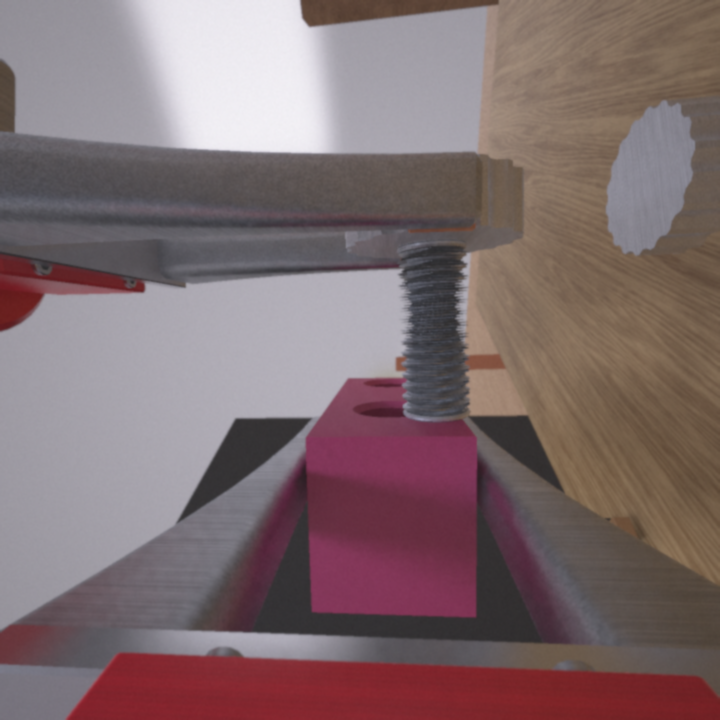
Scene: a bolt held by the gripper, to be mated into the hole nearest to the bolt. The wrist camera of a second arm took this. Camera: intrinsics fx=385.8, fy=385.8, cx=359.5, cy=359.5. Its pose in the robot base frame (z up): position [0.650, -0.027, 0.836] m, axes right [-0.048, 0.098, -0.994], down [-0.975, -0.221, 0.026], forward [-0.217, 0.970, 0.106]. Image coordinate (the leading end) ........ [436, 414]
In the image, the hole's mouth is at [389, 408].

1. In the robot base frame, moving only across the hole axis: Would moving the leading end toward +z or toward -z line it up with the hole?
+z
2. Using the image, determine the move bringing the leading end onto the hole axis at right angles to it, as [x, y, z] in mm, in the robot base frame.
[-1.0, 9.4, 14.0]
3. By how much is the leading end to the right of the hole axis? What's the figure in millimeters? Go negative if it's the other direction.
14.2
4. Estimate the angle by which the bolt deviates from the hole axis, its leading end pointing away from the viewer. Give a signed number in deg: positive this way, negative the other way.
1
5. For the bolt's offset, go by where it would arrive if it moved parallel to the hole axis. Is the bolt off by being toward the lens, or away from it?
Toward the lens, 9.1 mm.
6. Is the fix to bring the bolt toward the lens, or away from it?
Away from the lens, 9.1 mm.
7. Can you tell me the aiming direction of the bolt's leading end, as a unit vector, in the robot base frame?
[-0.99, -0.10, -0.01]
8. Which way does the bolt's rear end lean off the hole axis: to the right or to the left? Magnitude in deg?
1 degree left
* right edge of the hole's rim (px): [421, 408]
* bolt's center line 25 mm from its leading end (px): [434, 329]
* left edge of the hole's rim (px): [358, 408]
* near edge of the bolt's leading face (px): [438, 422]
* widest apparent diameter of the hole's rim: 63 px
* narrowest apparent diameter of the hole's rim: 14 px
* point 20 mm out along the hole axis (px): [388, 346]
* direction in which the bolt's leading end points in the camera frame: [0.05, 0.99, 0.12]
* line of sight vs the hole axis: 77 degrees
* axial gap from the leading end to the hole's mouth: 0.5 mm
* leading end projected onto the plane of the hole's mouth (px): [436, 415]
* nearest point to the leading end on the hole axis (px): [389, 407]
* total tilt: 2 degrees
